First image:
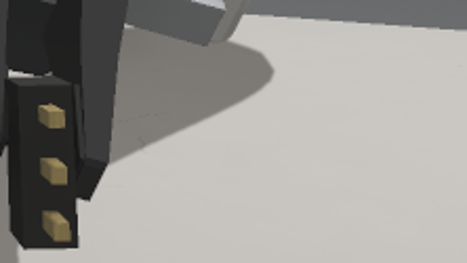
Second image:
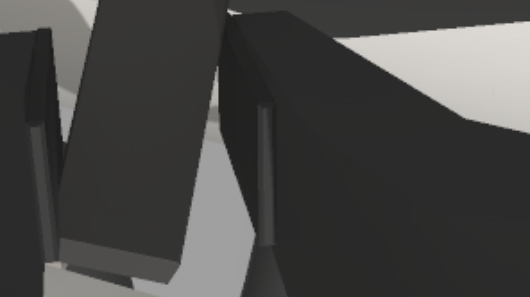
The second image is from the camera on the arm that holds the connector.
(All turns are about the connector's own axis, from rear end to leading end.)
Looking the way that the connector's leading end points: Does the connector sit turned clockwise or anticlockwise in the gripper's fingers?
Clockwise
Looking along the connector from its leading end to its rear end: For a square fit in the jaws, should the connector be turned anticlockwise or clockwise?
Clockwise
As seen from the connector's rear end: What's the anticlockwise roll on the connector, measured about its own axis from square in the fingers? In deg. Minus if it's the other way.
-16
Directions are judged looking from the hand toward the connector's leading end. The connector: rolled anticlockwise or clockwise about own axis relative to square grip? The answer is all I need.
Clockwise
